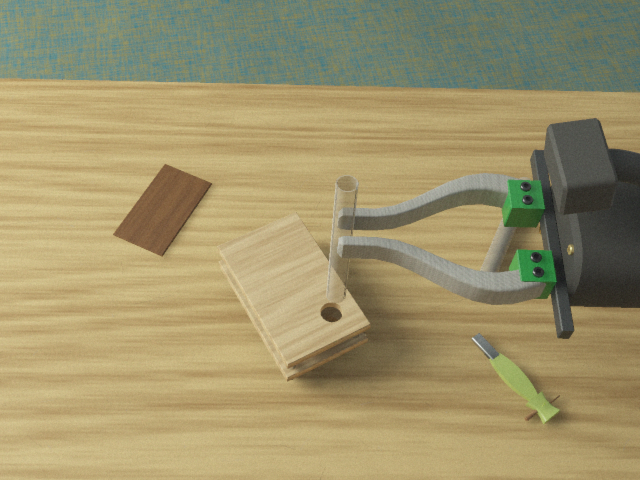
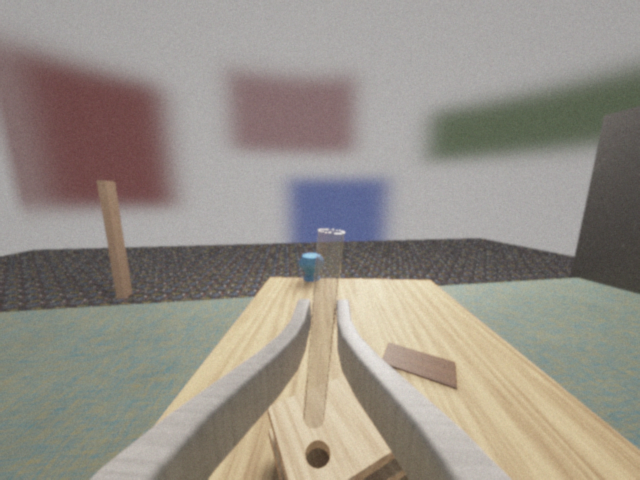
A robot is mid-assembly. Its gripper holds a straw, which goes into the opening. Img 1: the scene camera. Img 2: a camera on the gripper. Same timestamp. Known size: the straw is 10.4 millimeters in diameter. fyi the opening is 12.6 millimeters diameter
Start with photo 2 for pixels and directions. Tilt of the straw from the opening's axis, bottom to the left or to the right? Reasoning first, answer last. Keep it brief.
Bottom at (313, 417)
50 mm back along its center line: (323, 319)
If it were straight, that would be at (313, 318)
The difference has a component of 9.7 px to the right
At about 2.34 px/mm, that's 9.7 / 2.34 = 4.1 mm
Its back end leans asin(4.1 / 50) = 5° that way, so its bottom points to the left
=> left

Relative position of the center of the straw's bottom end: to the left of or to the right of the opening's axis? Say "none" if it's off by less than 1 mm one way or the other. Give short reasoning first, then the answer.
Bottom at (313, 417), opening at (317, 453)
Gap along the axis ≈ 22.3 mm
Pushed straight in, it lands at (313, 455)
Its miss has a component of 4.1 px to the left
Scale that way ≈ 2.05 px/mm
Offset = 4.1 / 2.05 = 2.0 mm
=> left

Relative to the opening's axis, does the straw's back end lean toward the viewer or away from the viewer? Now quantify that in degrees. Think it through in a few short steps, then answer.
Bottom at (313, 417)
50 mm back along its center line: (323, 319)
If it were straight, that would be at (313, 318)
The difference has a component of 0.2 px toward the viewer
At about 1.23 px/mm, that's 0.2 / 1.23 = 0.2 mm
Its back end leans asin(0.2 / 50) = 0° that way
=> 0°
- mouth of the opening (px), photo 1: (331, 312)
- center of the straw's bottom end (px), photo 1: (336, 295)
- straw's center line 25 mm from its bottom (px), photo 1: (338, 266)
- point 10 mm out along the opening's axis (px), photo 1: (332, 303)
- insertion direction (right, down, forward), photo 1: [-0.04, 0.55, 0.83]
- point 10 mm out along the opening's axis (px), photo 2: (317, 436)
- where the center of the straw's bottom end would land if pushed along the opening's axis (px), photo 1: (333, 315)

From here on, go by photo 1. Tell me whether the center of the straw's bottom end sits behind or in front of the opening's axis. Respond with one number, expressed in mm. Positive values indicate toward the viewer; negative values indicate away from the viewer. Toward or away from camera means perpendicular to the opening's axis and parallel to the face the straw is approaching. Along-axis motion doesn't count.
1.8
